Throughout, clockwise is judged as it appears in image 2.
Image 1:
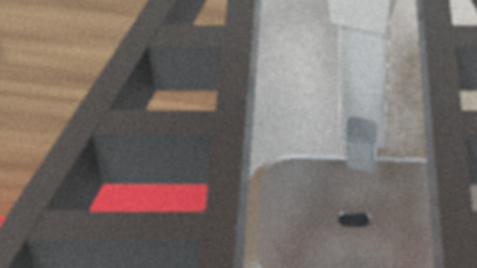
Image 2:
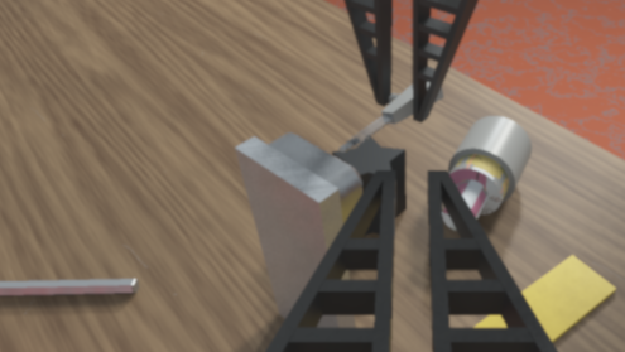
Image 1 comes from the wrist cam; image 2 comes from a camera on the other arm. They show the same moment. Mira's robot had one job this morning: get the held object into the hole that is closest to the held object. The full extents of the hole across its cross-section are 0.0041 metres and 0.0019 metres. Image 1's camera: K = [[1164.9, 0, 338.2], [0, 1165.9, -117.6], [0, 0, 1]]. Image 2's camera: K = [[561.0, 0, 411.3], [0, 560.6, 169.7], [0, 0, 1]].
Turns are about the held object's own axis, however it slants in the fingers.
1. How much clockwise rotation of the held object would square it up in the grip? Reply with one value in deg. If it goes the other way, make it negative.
+16.7
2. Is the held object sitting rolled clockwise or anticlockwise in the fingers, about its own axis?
anticlockwise
